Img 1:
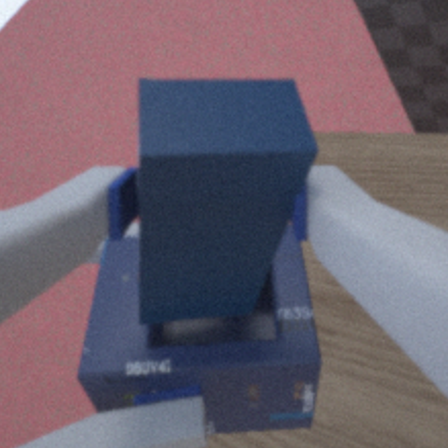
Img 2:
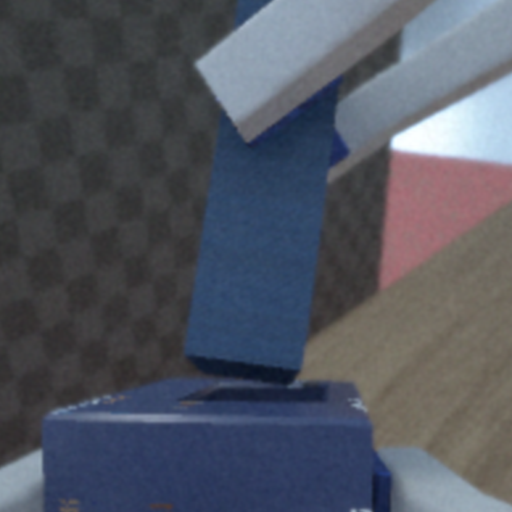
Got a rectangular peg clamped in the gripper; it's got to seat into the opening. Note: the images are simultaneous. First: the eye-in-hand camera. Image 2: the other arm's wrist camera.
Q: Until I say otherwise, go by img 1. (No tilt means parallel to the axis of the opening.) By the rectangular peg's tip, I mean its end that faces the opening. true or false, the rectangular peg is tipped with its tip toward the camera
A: false

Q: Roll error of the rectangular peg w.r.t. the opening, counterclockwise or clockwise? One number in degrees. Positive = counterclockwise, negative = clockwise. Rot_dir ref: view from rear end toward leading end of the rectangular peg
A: 6.6

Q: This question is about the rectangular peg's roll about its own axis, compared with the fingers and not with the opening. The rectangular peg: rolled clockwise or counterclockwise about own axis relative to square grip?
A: Counterclockwise

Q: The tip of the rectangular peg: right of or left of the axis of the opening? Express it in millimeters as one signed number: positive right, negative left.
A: -5.6

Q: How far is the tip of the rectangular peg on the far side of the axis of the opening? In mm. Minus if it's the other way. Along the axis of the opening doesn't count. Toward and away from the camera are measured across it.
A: 3.9

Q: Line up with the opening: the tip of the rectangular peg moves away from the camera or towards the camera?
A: Towards

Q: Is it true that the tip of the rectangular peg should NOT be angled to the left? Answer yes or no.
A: yes

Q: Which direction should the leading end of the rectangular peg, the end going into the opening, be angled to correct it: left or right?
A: right

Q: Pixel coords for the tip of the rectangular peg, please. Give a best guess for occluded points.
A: (193, 286)

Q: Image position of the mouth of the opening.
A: (214, 301)

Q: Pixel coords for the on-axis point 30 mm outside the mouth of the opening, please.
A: (206, 242)

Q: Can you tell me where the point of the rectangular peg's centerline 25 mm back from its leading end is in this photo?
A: (200, 245)

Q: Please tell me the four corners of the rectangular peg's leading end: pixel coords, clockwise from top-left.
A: (138, 260), (240, 253), (251, 313), (138, 325)

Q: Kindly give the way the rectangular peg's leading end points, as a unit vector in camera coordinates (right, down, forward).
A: [-0.15, 0.69, 0.71]

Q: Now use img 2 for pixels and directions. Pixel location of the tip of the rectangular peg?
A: (244, 372)

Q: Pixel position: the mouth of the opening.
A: (263, 390)

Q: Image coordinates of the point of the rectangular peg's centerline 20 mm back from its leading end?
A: (259, 269)

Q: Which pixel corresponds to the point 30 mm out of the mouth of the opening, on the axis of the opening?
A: (264, 238)

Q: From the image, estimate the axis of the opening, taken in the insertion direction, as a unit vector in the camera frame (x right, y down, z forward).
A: [-0.01, 1.00, 0.07]

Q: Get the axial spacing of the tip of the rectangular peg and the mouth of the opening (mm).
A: 4.1 mm

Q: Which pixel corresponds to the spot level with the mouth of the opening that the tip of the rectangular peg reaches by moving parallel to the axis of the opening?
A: (244, 393)

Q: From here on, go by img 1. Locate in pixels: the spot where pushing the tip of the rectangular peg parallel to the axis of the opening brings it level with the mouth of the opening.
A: (194, 293)
